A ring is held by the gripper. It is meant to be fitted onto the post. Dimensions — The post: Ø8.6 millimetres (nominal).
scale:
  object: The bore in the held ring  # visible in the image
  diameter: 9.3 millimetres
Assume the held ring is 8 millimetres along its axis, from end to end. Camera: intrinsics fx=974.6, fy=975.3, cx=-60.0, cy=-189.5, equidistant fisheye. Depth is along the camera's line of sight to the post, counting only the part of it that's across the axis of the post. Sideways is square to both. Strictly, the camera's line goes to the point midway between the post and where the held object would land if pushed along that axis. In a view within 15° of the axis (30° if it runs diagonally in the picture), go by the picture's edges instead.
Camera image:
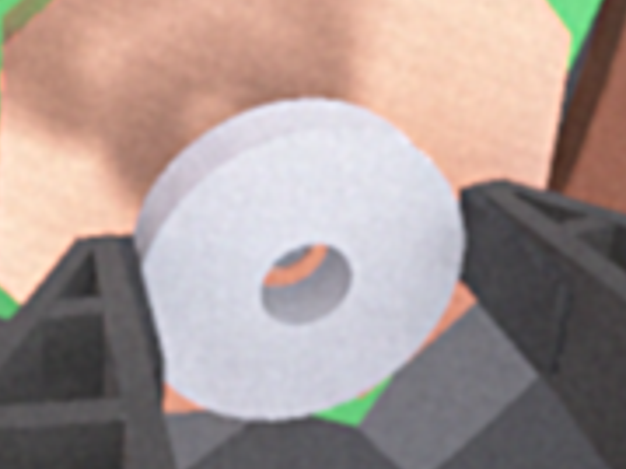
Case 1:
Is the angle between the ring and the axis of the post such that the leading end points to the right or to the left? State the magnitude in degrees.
0°

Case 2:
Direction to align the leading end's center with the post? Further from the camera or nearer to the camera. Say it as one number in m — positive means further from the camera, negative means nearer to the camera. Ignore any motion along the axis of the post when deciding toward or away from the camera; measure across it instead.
0.0000
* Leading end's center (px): (285, 247)
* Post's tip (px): (284, 243)
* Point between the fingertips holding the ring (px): (300, 254)
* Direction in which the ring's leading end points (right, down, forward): [0.06, -0.05, 1.00]

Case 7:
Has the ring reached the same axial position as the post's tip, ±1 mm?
Yes
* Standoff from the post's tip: 0.0007 m
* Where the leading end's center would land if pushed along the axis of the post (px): (283, 244)
